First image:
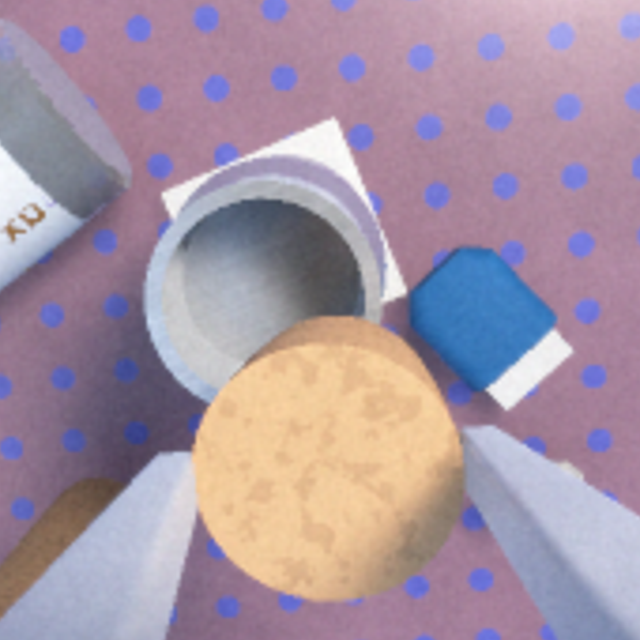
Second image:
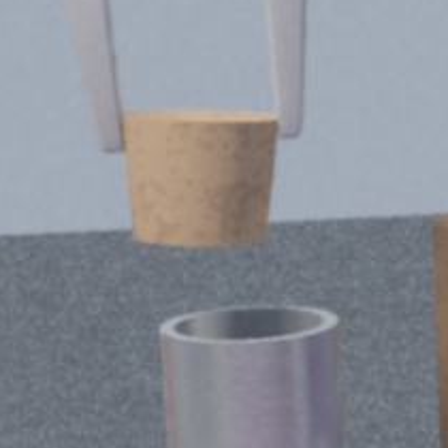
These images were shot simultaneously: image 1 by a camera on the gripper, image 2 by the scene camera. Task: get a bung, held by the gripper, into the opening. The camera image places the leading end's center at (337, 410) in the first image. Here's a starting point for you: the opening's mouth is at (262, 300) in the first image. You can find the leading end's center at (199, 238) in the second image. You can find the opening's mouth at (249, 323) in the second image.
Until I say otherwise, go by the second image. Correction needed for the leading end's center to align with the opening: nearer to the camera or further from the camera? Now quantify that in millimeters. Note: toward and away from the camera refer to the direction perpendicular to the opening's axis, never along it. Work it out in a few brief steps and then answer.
Leading end at (199, 238), opening at (249, 323)
Gap along the axis ≈ 17.1 mm
Pushed straight in, it lands at (204, 311)
Its miss has a component of 14.4 px further from the camera
Scale that way ≈ 0.89 px/mm
Offset = 14.4 / 0.89 = 16.2 mm
Answer: Nearer, 16.2 mm
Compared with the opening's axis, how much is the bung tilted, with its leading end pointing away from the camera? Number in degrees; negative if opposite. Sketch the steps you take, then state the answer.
If it were straight, the bung would be seen about 80° from end-on
It's seen about 83° from end-on
Its back end leans 83 - 80 = 3° further from the camera, so its leading end points nearer to the camera
Answer: -3
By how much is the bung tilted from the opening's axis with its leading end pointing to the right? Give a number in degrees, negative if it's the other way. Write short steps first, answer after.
Leading end at (199, 238)
20 mm back along its center line: (200, 150)
If it were straight, that would be at (194, 150)
The difference has a component of 6.4 px to the right
At about 4.45 px/mm, that's 6.4 / 4.45 = 1.4 mm
Its back end leans asin(1.4 / 20) = 4° that way, so its leading end points to the left
Answer: -4
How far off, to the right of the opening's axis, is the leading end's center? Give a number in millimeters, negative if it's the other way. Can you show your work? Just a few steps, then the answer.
Leading end at (199, 238), opening at (249, 323)
Gap along the axis ≈ 17.1 mm
Pushed straight in, it lands at (204, 311)
Its miss has a component of 44.1 px to the left
Scale that way ≈ 4.43 px/mm
Offset = 44.1 / 4.43 = 10.0 mm
Answer: -10.0
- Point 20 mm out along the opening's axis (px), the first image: (255, 319)
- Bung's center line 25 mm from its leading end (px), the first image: (327, 468)
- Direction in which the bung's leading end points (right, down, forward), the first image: [0.12, -0.23, 0.96]
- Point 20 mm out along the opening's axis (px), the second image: (244, 235)
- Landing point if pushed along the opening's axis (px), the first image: (335, 386)
